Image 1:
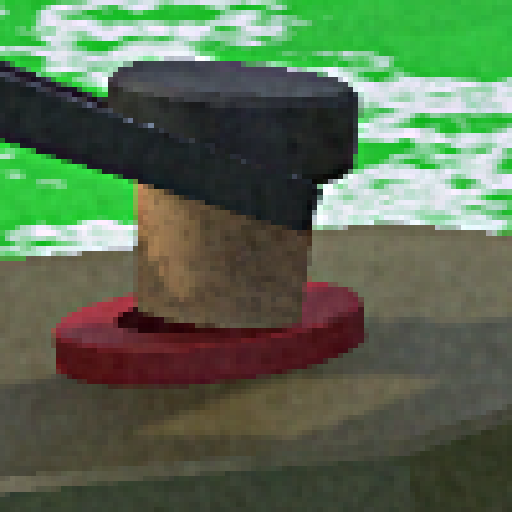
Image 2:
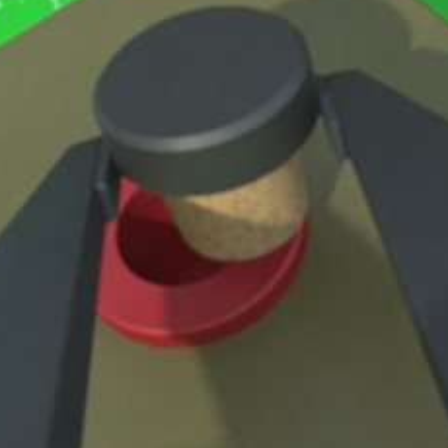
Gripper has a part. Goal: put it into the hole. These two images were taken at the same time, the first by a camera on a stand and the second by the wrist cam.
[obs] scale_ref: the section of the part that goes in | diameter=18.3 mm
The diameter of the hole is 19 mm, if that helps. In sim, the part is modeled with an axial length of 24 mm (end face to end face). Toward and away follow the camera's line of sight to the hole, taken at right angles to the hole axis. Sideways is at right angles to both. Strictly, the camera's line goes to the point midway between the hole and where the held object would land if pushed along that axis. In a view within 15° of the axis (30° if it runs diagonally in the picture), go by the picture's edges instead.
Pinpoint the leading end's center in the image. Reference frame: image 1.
(218, 311)
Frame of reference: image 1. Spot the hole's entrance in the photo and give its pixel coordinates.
(207, 312)
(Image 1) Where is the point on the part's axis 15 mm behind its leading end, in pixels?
(228, 163)
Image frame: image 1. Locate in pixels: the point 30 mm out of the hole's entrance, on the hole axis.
(176, 21)
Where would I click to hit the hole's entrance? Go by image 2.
(183, 222)
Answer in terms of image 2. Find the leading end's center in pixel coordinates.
(243, 210)
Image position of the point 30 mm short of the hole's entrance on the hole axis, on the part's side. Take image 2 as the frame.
(107, 74)
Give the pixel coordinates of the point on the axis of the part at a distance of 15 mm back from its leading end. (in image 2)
(214, 123)
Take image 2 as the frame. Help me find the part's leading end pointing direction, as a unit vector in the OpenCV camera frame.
[0.25, 0.75, 0.61]
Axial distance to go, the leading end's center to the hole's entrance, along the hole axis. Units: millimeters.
1.6 mm
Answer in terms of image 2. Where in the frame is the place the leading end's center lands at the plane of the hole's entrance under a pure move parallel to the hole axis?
(246, 217)
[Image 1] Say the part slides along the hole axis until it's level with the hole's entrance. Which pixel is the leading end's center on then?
(220, 327)
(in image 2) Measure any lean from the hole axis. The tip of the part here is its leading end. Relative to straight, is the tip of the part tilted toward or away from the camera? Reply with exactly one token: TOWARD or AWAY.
TOWARD
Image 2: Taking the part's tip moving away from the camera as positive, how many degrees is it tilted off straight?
-9.1°
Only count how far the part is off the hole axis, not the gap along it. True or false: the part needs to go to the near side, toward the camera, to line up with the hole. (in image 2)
False
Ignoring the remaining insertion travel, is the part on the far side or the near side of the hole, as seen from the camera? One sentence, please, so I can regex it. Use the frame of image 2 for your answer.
It is on the near side.
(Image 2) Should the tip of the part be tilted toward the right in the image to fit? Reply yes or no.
yes
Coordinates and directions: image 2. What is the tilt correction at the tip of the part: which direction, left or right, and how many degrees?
Right, 4.3°
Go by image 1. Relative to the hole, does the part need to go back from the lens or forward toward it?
Back from the lens, 8.3 mm.
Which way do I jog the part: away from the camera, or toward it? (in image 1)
away
